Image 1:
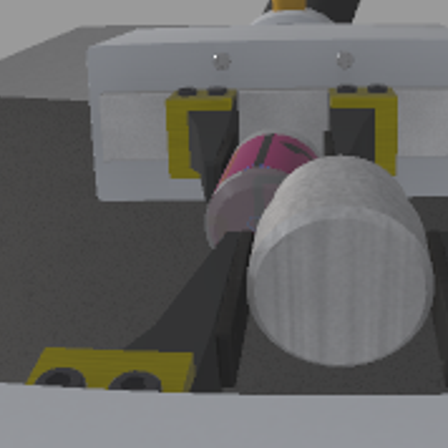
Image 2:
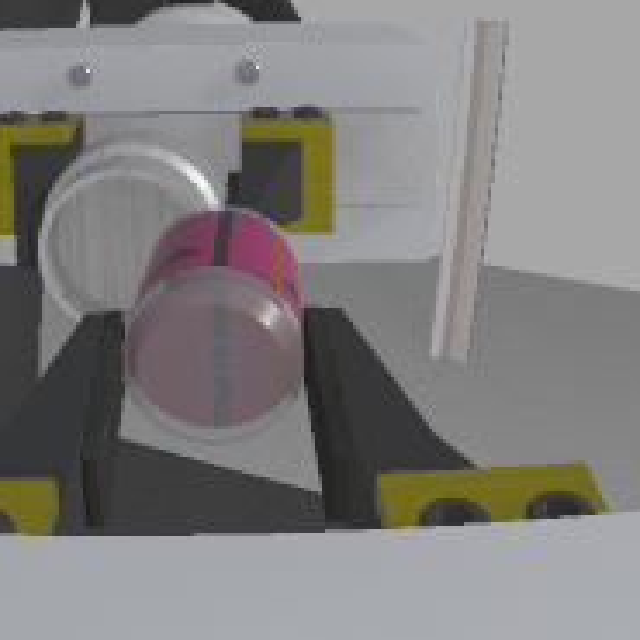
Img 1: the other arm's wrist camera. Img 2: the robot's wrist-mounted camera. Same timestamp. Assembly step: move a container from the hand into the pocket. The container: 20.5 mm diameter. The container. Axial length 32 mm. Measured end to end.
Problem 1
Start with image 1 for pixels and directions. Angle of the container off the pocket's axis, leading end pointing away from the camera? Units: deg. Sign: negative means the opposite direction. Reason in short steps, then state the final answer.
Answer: Leading end at (260, 232)
30 mm back along its center line: (277, 175)
If it were straight, that would be at (274, 167)
The difference has a component of 7.4 px farther from the camera
At about 4.42 px/mm, that's 7.4 / 4.42 = 1.7 mm
Its back end leans asin(1.7 / 30) = 3° that way, so its leading end points closer to the camera
Answer: -3
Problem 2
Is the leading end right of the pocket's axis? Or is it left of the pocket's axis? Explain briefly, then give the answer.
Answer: Leading end at (260, 232), pocket at (340, 221)
Gap along the axis ≈ 0.8 mm
Pushed straight in, it lands at (260, 234)
Its miss has a component of 78.3 px left
Scale that way ≈ 5.84 px/mm
Offset = 78.3 / 5.84 = 13.4 mm
Answer: Left
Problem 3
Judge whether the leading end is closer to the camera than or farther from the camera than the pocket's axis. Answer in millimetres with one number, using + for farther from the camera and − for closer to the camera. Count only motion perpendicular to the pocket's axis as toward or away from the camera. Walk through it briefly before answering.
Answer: Image 1: leading end at (260, 232), pocket at (340, 221)
Image 2: leading end at (224, 271), pocket at (124, 254)
Let g be the gap along the axis, d the offset away from image 1's camera, and s the offset to the right in image 1
s ≈ -13.4 mm
In image 1 it looks -1.8 mm out along the axis: 0.44 g - 0.89 d - 0.1 s = -1.8
In image 2 it looks -2.9 mm out along the axis: 0.3 g + 0.82 d + 0.48 s = -2.9
Solving: g = 0.9 mm, d = 4.0 mm
Answer: +4.0
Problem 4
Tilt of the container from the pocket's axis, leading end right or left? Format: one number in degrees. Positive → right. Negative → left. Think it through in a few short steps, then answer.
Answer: Leading end at (260, 232)
30 mm back along its center line: (277, 175)
If it were straight, that would be at (274, 167)
The difference has a component of 3.9 px right
At about 4.78 px/mm, that's 3.9 / 4.78 = 0.8 mm
Its back end leans asin(0.8 / 30) = 2° that way, so its leading end points left
Answer: -2
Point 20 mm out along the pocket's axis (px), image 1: (340, 176)
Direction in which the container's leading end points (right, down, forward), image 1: [-0.02, 0.35, -0.94]
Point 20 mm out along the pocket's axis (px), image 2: (105, 301)
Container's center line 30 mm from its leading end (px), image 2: (212, 366)
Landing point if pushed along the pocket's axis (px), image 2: (224, 270)
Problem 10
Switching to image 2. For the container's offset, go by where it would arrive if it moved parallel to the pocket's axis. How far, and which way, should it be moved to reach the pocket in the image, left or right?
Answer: 13.9 mm left
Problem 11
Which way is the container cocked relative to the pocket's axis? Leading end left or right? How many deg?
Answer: 0 degrees
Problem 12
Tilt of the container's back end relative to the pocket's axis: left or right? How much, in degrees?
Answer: 0 degrees
